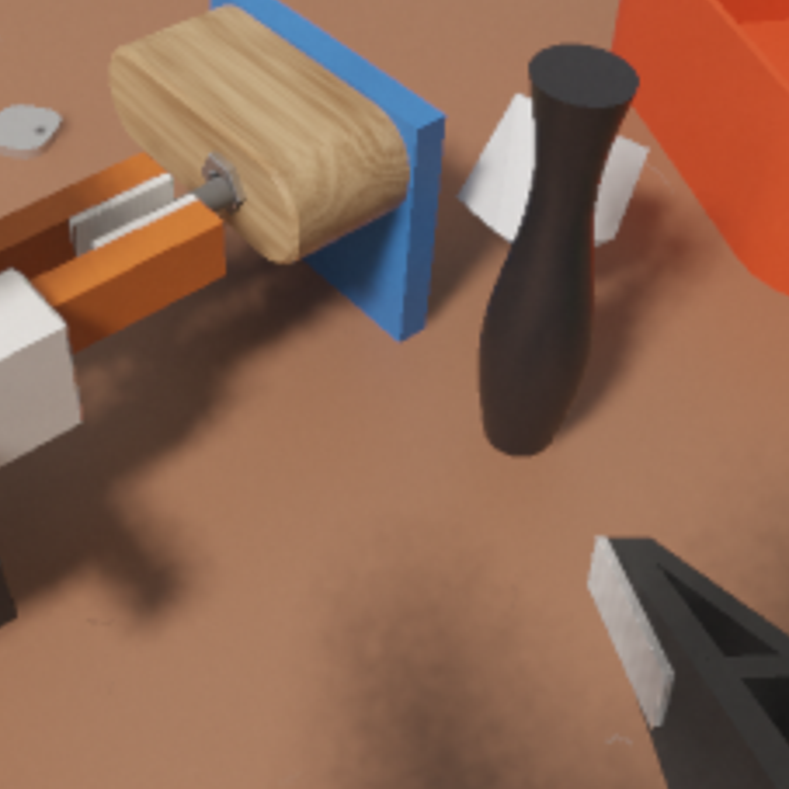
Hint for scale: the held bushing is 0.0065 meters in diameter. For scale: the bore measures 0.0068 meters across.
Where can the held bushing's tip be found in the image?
(223, 191)

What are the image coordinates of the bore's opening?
(218, 185)

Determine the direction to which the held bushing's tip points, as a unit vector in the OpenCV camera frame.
[0.75, -0.46, 0.48]

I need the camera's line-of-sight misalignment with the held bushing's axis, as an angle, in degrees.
63

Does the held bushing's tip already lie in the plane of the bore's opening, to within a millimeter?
Yes

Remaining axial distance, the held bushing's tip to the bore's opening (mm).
0 mm

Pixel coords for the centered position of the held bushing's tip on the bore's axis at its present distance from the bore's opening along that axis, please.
(217, 185)

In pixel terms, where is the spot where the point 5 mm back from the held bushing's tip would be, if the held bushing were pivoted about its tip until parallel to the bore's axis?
(204, 200)

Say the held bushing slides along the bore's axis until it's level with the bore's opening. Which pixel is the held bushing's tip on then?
(224, 190)

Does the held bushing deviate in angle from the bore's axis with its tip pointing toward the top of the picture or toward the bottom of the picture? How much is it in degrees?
Hard to tell from this view: probably between 20° up and 10° down. A closer look or another angle would help.

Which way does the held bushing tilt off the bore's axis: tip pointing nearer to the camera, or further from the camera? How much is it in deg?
Hard to tell from this view: probably between 12° nearer and 18° further. A closer look or another angle would help.

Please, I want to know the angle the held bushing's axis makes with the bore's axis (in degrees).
3

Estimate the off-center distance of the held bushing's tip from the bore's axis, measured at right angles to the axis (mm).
2
